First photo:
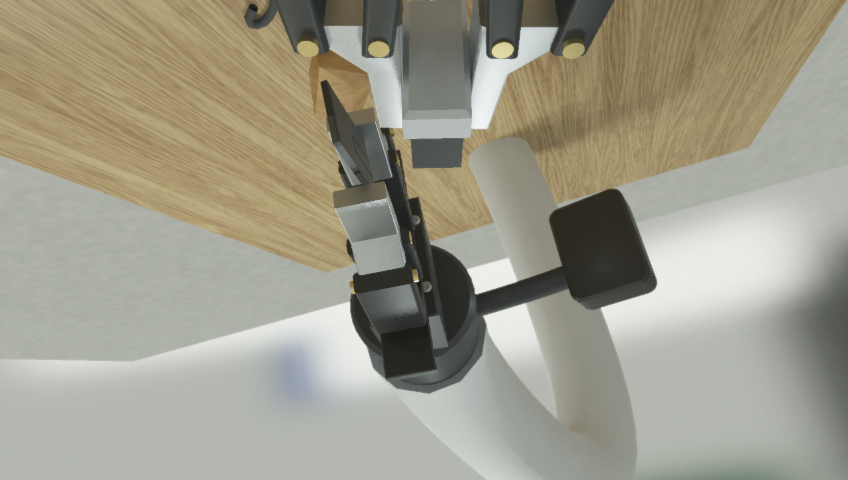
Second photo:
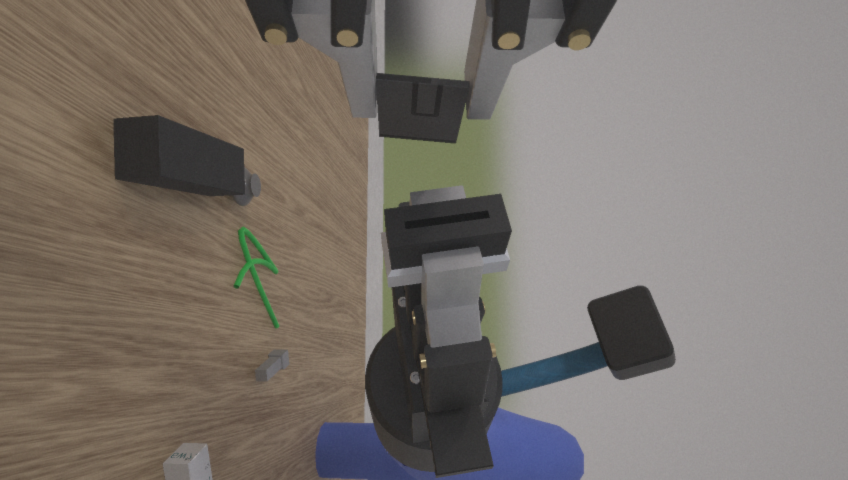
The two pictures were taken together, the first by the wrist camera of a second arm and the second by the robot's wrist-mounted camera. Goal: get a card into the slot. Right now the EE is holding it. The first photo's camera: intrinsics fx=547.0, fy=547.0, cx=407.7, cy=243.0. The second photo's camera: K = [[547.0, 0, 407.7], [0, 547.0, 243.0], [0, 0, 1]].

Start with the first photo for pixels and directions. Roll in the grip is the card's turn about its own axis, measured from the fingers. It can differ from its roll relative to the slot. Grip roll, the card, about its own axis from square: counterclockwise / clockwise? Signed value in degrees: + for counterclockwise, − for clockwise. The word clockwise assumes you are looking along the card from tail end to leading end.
-5

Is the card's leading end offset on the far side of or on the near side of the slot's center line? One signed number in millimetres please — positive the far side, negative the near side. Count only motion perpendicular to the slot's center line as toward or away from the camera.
8

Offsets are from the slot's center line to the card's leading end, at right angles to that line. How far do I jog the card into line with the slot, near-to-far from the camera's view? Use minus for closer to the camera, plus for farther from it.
-8 mm

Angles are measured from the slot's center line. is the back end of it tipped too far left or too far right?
right

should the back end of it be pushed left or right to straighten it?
left

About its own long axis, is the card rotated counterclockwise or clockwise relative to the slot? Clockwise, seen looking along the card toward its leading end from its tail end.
clockwise

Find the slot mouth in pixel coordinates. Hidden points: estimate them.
[436, 115]

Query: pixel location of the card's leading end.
[329, 110]

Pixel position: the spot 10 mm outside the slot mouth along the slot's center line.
[436, 137]

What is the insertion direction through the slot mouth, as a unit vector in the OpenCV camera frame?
[-0.05, -0.43, -0.90]

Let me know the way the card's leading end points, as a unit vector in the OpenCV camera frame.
[-0.29, -0.40, -0.87]

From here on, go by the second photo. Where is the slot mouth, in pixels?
[447, 219]

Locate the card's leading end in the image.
[417, 137]

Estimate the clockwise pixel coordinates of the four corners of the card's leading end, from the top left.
[379, 131], [456, 137], [455, 144], [379, 137]

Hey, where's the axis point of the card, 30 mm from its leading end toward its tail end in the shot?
[422, 84]

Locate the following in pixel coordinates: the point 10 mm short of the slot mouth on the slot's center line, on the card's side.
[449, 200]

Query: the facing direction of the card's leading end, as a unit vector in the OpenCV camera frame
[-0.02, 0.27, 0.96]

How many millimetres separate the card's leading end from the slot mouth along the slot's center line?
1 mm

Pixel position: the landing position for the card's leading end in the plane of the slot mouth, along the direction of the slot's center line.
[417, 139]

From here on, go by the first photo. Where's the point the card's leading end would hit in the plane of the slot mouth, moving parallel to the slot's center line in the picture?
[328, 108]

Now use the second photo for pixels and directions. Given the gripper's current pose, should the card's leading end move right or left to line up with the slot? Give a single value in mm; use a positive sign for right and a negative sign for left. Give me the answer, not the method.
10

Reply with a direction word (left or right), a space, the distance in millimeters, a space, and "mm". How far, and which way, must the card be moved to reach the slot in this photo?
right 10 mm
